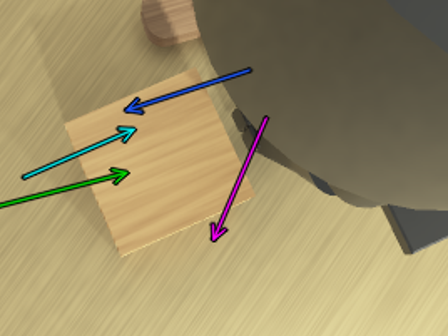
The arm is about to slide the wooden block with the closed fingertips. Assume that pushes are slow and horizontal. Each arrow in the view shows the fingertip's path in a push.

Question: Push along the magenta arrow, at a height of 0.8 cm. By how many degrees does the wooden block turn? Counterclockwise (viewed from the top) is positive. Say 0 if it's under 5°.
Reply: -33

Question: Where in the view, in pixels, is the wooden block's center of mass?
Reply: [155, 167]

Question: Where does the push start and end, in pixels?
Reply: From [266, 117] to [213, 239]
